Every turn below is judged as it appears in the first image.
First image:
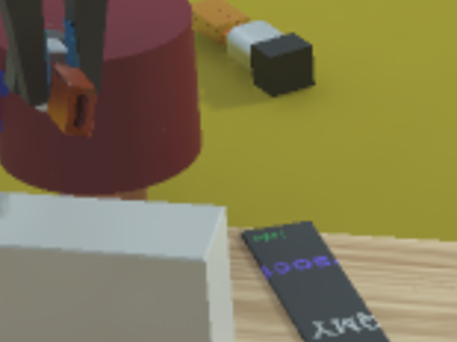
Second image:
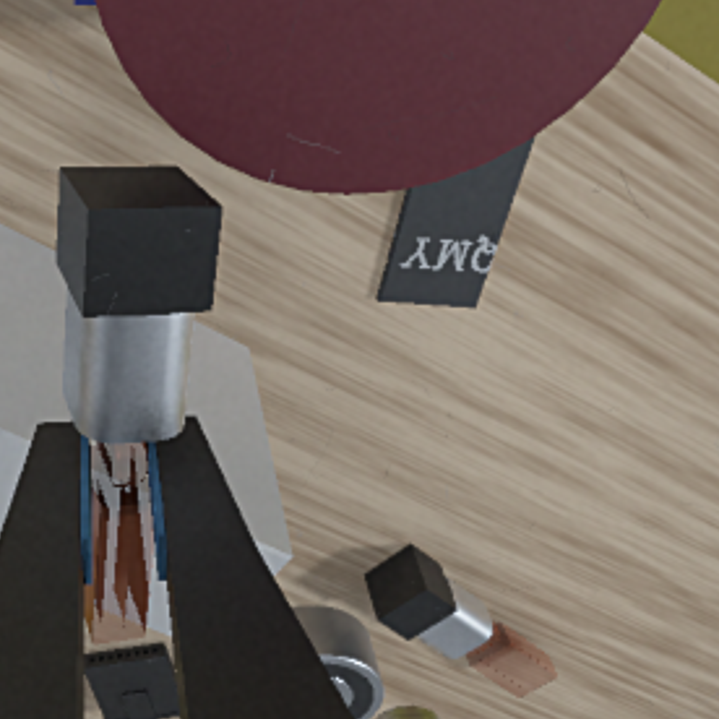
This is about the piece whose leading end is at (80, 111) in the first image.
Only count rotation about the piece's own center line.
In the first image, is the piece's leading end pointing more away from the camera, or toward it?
toward

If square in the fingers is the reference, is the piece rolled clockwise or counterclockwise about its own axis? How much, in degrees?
clockwise, 12°
